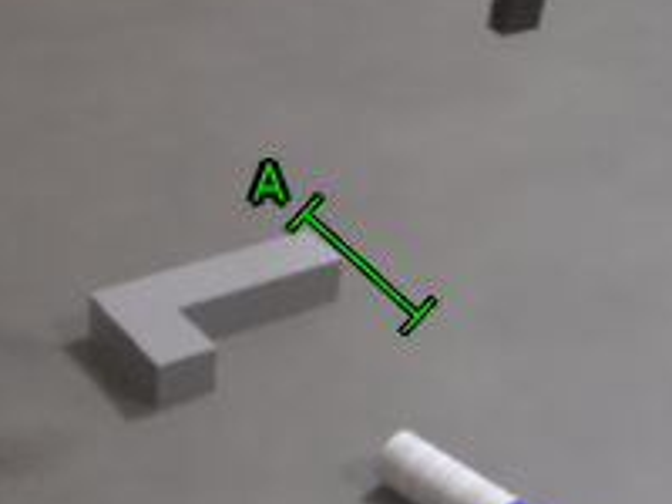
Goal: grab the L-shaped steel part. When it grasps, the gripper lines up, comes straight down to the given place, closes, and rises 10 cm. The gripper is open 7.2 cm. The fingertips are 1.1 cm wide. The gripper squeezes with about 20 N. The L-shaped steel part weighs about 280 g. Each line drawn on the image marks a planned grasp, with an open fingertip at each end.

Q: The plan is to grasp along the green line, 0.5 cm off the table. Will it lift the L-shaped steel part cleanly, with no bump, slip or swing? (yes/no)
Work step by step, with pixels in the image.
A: Open fingertips: (304, 213) and (417, 316)
Way in: clear.
Between the pads: nothing. They close 0.9 cm to the side of it.
Answer: no
